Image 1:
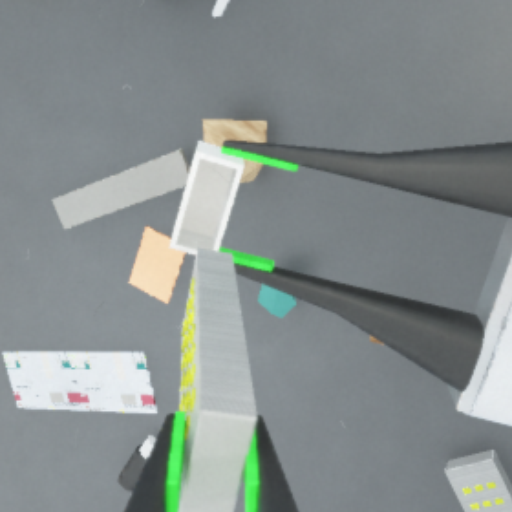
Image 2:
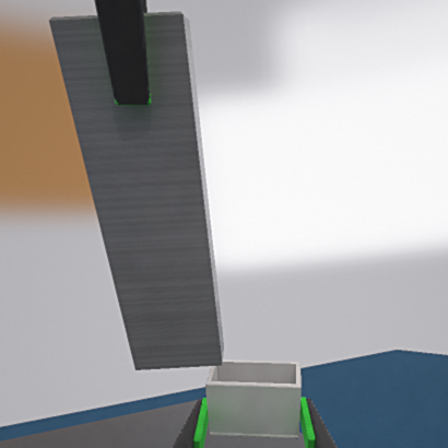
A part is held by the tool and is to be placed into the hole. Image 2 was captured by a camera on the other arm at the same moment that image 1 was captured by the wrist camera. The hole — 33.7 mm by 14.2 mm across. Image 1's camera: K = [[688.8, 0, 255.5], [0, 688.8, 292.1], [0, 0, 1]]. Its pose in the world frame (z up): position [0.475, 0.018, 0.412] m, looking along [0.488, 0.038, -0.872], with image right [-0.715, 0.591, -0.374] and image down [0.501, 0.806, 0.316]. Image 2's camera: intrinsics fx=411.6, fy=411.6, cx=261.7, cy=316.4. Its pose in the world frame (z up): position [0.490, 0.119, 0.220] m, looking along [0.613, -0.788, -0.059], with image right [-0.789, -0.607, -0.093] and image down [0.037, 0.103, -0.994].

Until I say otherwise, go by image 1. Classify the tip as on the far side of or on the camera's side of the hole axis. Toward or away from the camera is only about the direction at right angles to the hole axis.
far side

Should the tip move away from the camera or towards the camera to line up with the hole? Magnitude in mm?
towards, 28.4 mm

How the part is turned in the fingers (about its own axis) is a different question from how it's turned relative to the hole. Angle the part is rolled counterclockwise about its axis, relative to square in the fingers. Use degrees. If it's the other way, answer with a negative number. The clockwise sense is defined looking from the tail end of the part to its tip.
-9

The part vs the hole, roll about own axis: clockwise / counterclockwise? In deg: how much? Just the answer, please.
counterclockwise, 5°

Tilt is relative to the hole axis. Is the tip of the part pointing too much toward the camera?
Yes

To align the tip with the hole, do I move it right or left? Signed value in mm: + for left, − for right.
+3.0

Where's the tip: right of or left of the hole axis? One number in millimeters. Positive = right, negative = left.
+3.0

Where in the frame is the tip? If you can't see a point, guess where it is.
[206, 290]

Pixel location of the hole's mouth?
[206, 207]

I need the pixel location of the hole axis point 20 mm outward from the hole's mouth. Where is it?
[204, 221]

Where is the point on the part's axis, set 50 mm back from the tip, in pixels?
[209, 355]

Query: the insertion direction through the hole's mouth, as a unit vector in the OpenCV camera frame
[-0.04, -0.35, 0.94]

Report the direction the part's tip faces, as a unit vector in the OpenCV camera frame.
[-0.08, -0.40, 0.91]

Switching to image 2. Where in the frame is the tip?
[181, 358]

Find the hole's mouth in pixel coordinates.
[254, 372]

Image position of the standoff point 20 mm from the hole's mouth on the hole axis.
[254, 329]

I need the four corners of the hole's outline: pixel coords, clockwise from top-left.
[216, 361], [295, 363], [296, 383], [210, 381]

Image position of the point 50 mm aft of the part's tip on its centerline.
[159, 232]

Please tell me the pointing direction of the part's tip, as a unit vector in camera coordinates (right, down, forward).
[0.04, 0.86, 0.50]

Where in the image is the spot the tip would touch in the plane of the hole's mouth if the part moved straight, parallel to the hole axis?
[184, 382]

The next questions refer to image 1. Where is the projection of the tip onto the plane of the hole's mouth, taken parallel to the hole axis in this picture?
[207, 280]
